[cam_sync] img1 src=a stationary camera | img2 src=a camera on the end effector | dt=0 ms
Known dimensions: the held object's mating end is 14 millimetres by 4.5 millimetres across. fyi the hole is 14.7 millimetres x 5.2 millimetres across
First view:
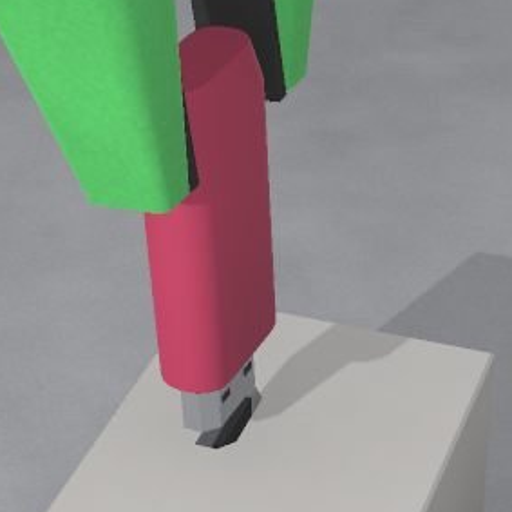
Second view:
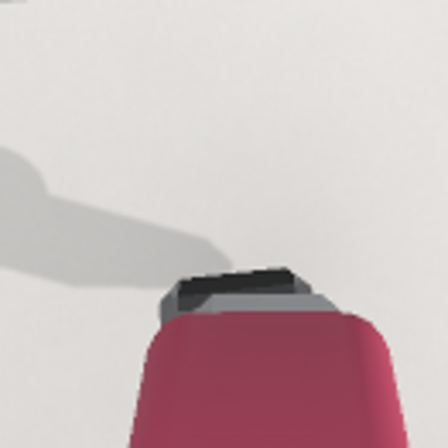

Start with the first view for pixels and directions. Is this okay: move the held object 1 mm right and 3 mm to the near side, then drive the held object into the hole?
No. That move goes the wrong way. Turn the held object 6° counterclockwise, as seen from its rear end. Move the held object 1 mm right and 3 mm to the far side. Then guide it straight in.
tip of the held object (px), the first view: (223, 402)
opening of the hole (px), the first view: (232, 415)
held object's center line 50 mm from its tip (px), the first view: (197, 66)
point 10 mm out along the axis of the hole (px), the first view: (229, 357)
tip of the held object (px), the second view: (267, 318)
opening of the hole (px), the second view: (235, 301)
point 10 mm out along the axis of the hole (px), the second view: (231, 353)
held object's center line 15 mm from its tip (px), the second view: (268, 408)
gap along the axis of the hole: 5 mm
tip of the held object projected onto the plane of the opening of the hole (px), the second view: (268, 295)
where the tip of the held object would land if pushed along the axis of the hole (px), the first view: (225, 429)
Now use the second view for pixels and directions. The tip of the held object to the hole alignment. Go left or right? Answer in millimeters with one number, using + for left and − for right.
3
